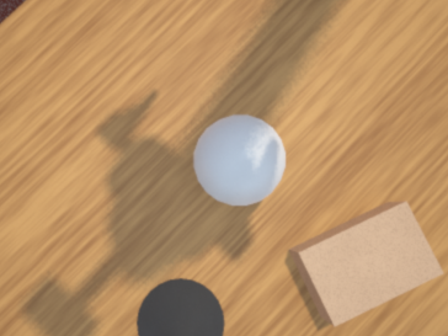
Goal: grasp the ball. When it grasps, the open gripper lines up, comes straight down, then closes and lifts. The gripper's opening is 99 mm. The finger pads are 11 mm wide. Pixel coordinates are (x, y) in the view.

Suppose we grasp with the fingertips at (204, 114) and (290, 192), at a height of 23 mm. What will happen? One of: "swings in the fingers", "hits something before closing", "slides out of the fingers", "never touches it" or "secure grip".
secure grip
